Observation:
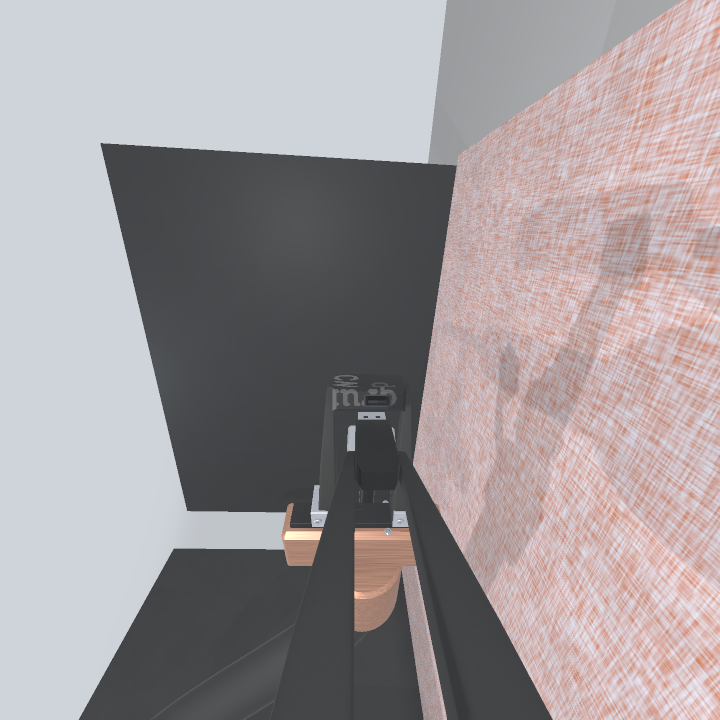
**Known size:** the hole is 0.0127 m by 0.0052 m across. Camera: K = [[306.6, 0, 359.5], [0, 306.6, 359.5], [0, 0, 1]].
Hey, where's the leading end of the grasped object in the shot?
(371, 416)
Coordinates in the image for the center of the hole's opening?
(377, 400)
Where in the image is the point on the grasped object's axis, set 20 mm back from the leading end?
(373, 437)
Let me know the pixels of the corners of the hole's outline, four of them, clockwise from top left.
(365, 395), (390, 396), (389, 405), (365, 405)
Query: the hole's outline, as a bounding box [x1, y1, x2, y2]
[365, 395, 390, 405]
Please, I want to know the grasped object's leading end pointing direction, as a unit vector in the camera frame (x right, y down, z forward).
[-0.01, -0.24, 0.97]
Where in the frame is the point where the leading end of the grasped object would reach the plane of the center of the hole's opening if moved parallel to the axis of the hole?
(369, 399)
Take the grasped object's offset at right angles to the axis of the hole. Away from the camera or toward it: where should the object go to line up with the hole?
Away from it
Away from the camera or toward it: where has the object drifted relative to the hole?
Toward it
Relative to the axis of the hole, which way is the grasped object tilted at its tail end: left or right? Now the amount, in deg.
0°
